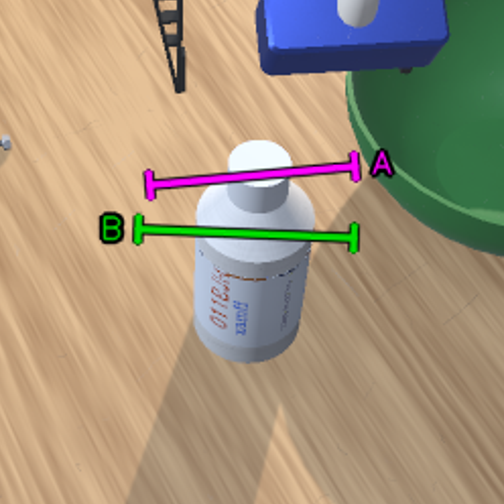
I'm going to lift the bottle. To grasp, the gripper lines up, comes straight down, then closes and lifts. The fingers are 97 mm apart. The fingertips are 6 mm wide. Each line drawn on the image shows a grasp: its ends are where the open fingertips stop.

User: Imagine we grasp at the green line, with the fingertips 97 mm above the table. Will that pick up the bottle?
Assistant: No
